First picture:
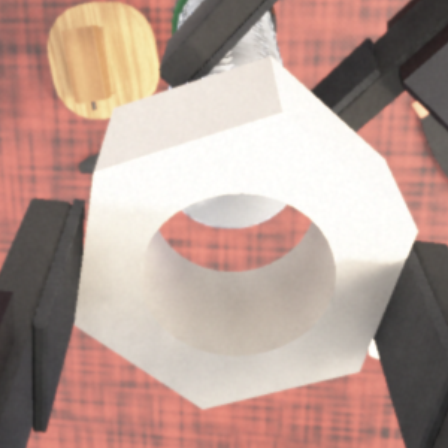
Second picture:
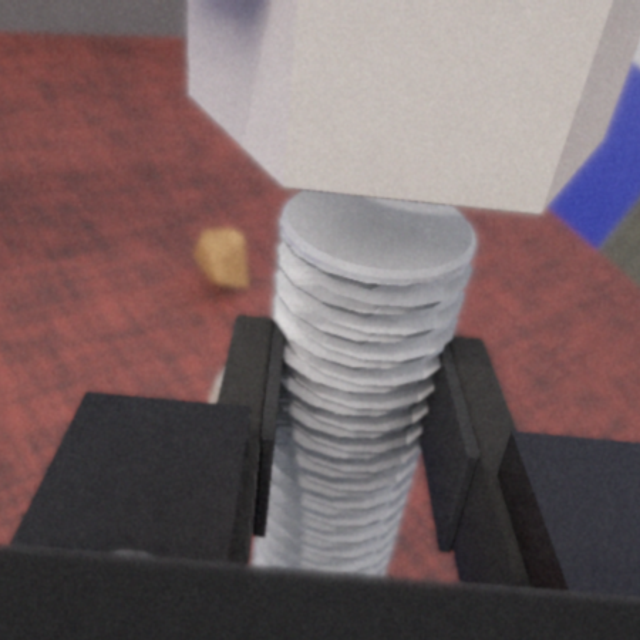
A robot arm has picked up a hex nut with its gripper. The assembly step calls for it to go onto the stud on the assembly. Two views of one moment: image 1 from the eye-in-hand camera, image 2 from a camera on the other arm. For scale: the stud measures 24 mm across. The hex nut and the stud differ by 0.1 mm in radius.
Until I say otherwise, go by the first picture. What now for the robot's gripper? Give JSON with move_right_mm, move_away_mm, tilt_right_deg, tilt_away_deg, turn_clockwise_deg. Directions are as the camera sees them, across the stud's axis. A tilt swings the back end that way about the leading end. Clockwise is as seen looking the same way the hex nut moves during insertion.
{"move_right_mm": 0.0, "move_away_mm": 0.0, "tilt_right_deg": 0, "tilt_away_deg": 0, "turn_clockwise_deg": 0}
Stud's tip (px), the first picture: [231, 168]
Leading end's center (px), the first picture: [233, 203]
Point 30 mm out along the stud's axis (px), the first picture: [237, 270]
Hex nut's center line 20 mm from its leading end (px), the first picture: [237, 278]
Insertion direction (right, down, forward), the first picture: [0.02, -0.54, 0.84]
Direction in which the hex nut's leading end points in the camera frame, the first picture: [0.02, -0.54, 0.84]
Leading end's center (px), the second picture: [397, 120]
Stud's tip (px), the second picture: [379, 220]
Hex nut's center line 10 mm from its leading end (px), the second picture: [415, 18]
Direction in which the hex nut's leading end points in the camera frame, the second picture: [-0.10, 0.76, 0.64]
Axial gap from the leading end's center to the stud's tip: 11.8 mm
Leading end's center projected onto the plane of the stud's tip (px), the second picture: [379, 220]
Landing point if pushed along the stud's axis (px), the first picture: [231, 168]
